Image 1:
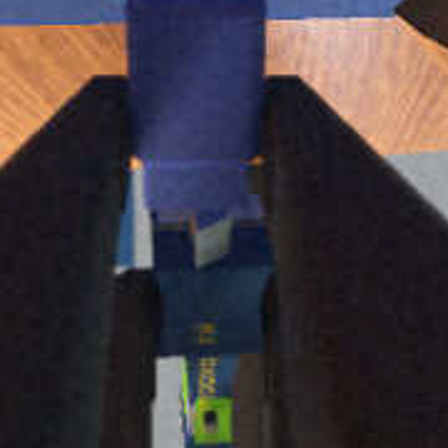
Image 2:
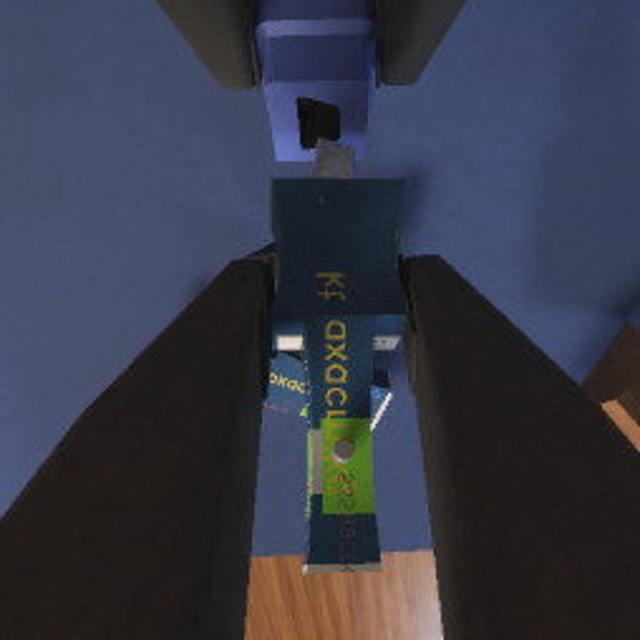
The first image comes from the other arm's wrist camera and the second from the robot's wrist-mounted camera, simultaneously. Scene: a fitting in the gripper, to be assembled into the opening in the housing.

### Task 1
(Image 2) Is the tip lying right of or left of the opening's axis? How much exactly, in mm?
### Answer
right, 2.0 mm
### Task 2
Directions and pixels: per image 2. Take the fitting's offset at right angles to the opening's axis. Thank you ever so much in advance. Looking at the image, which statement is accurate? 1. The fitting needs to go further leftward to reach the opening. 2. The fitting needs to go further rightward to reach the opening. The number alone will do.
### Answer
1
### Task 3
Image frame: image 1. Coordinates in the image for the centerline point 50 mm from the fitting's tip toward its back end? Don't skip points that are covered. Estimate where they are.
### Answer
(205, 409)
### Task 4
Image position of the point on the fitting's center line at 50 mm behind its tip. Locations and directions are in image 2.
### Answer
(338, 515)
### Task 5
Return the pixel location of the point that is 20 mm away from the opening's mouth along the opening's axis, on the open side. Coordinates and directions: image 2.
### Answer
(321, 250)
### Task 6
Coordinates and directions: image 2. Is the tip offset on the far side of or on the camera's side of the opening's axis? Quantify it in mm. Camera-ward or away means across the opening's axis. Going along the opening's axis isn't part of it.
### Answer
camera's side, 0.9 mm
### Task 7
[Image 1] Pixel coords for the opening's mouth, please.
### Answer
(196, 157)
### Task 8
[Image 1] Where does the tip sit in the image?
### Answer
(209, 197)
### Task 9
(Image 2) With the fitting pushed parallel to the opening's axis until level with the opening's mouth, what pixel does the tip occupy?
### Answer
(332, 121)
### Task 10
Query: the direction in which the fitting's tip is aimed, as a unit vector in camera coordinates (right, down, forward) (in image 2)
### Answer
[-0.01, -0.92, 0.40]
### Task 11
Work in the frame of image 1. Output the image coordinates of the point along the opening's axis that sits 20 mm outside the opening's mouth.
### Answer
(196, 258)
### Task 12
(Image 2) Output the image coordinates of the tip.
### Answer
(333, 163)
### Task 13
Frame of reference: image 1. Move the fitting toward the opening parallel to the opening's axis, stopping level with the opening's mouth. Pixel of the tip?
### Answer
(209, 161)
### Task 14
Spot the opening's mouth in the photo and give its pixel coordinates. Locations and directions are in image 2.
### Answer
(319, 124)
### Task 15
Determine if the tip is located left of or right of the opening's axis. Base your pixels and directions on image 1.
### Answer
right
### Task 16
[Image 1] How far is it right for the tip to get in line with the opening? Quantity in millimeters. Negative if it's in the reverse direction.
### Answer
-2.0
